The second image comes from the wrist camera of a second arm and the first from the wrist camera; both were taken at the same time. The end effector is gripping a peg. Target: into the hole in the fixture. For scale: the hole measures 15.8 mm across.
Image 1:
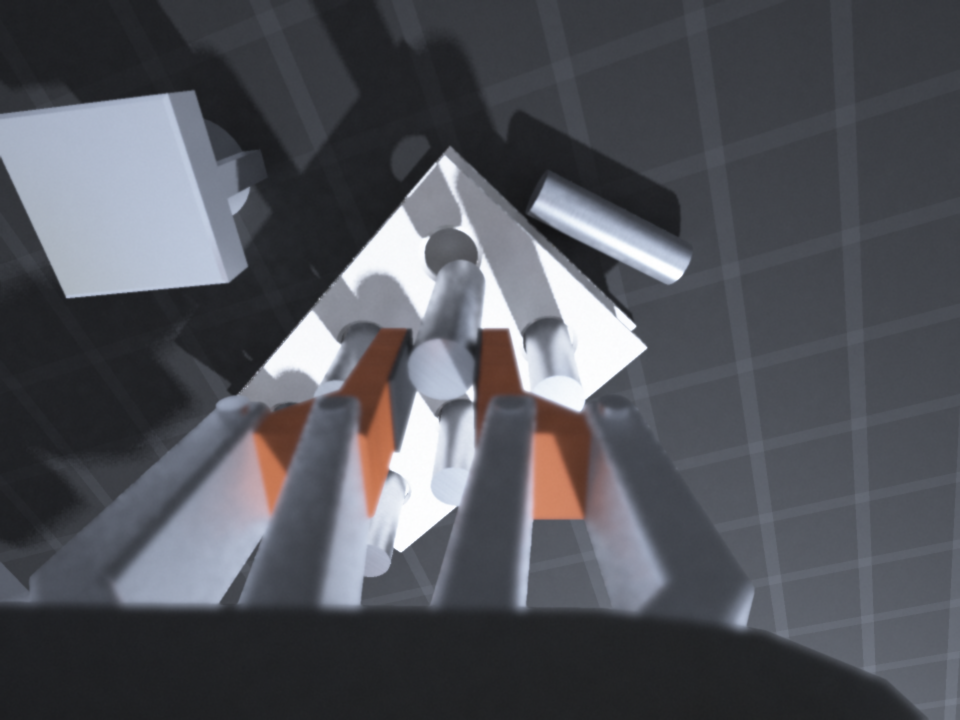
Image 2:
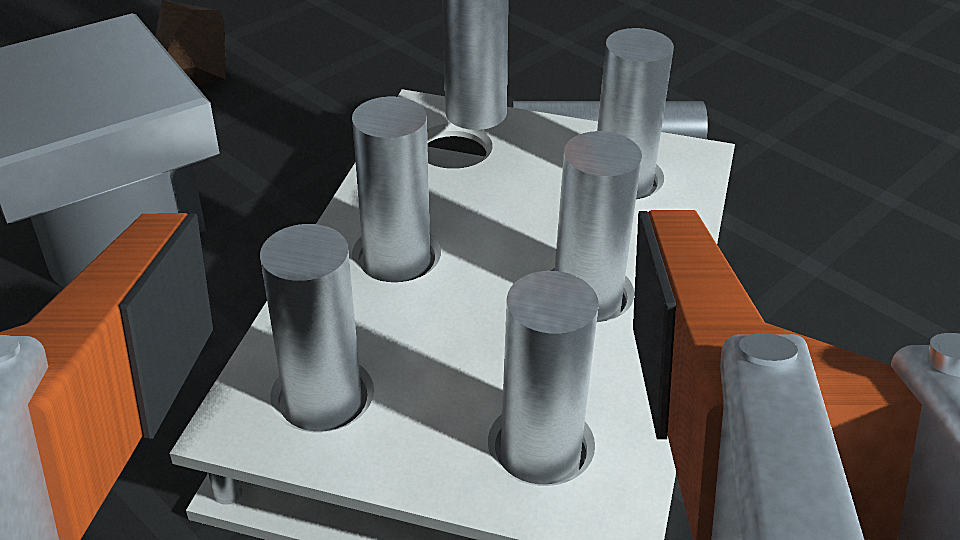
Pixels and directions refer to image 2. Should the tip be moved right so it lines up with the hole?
no
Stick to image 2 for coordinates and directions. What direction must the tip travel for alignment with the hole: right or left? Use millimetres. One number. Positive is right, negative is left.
-5.2
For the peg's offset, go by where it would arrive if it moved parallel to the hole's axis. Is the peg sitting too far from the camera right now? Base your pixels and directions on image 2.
No
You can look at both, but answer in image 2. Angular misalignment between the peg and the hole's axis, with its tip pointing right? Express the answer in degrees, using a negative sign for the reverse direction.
1.0
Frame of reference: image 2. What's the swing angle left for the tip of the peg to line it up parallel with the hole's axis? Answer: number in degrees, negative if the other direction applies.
1.0
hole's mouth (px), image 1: [450, 256]
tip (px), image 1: [461, 284]
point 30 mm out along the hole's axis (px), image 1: [441, 294]
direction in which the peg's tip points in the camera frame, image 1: [0.05, -0.46, 0.88]
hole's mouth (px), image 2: [453, 145]
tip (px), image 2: [476, 112]
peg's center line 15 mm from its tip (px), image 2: [475, 53]
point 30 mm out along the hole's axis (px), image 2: [452, 28]
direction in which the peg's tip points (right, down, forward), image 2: [0.00, 0.74, 0.67]
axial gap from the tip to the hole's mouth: 10.6 mm
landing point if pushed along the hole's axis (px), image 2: [475, 151]
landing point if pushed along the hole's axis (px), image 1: [463, 271]
